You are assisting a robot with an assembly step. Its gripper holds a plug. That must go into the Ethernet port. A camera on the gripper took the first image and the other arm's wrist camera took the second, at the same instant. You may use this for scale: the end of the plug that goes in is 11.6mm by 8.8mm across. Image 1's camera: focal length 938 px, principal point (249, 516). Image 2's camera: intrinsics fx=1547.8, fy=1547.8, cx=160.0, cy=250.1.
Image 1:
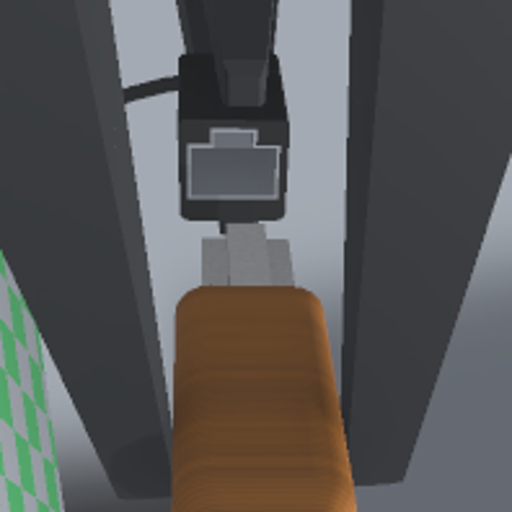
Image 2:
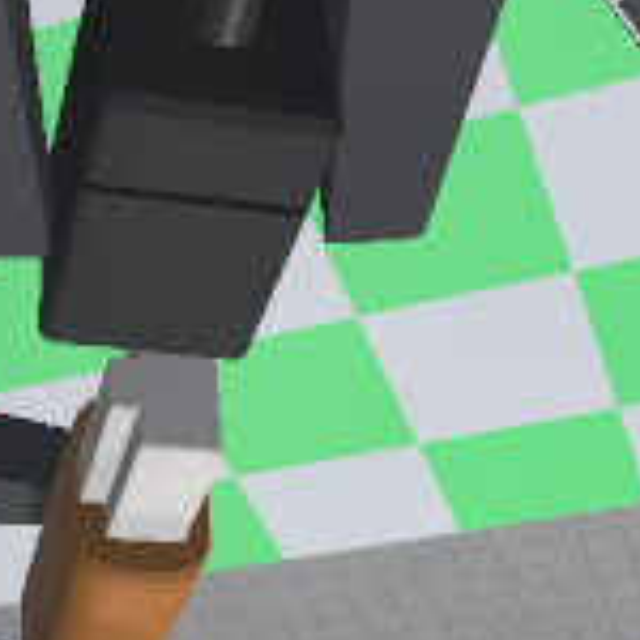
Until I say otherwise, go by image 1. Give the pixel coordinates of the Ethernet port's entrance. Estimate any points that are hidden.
(233, 172)
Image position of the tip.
(244, 259)
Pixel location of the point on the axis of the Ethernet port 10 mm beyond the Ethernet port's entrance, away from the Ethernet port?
(235, 208)
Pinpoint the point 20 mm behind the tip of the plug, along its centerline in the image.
(250, 348)
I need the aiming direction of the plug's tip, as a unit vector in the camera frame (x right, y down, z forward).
[-0.04, -0.73, 0.69]
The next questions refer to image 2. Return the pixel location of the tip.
(178, 386)
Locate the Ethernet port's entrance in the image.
(142, 263)
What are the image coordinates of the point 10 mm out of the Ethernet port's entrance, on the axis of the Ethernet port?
(117, 342)
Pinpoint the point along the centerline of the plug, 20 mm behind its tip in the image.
(131, 509)
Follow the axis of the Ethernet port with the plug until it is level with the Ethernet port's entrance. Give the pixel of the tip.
(218, 284)
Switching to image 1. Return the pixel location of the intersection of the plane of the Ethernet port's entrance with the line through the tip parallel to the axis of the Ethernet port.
(240, 208)
